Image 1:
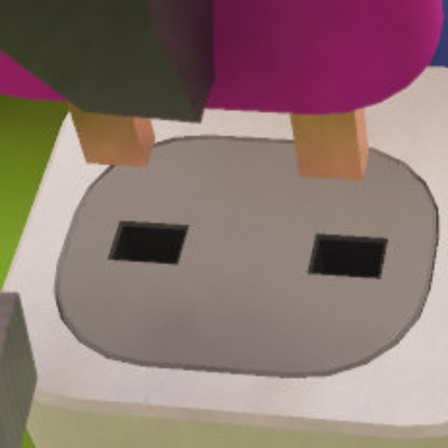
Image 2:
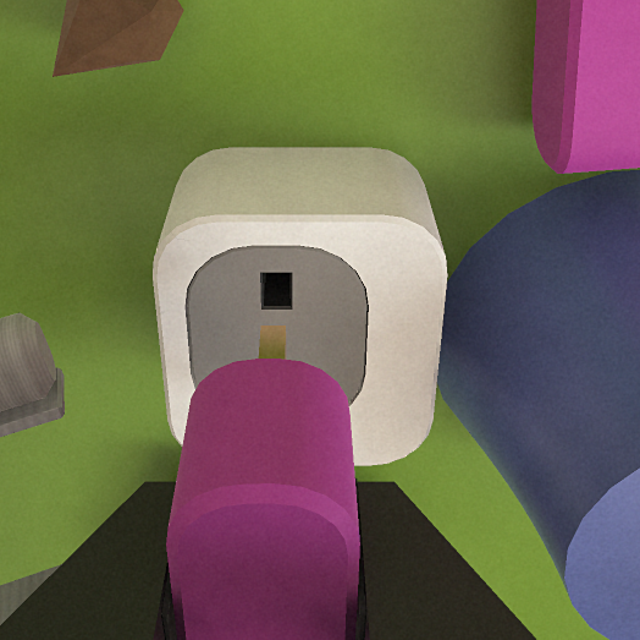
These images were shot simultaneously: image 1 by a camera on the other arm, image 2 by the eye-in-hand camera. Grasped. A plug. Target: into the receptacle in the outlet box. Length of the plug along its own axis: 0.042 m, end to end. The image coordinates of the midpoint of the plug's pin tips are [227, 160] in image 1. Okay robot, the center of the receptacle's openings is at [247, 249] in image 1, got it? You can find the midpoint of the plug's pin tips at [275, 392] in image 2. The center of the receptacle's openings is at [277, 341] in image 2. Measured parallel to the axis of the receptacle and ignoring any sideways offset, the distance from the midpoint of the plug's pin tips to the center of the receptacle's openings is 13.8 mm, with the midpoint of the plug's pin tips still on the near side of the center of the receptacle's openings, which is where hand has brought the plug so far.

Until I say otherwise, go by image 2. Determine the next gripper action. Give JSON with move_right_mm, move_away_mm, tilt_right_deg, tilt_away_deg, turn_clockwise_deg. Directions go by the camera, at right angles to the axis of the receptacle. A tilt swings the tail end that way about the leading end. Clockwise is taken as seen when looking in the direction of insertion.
{"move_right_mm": 0.0, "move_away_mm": 0.0, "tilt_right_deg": 0, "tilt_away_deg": 0, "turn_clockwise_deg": 0}
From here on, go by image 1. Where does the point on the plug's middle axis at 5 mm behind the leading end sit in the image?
[219, 125]
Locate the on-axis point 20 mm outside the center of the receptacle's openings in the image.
[218, 117]
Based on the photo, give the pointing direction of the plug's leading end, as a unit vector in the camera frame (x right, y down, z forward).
[0.08, 0.59, 0.80]
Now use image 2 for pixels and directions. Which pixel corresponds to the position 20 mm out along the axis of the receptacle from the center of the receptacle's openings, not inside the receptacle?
[273, 418]
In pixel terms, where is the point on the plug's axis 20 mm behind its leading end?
[271, 486]
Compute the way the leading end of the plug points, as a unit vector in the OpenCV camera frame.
[0.00, -0.47, 0.88]
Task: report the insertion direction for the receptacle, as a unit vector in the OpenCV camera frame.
[0.00, -0.47, 0.88]
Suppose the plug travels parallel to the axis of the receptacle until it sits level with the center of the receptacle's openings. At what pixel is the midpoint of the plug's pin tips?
[277, 340]
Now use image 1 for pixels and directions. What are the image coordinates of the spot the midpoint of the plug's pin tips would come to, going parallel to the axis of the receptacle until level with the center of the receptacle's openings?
[246, 249]
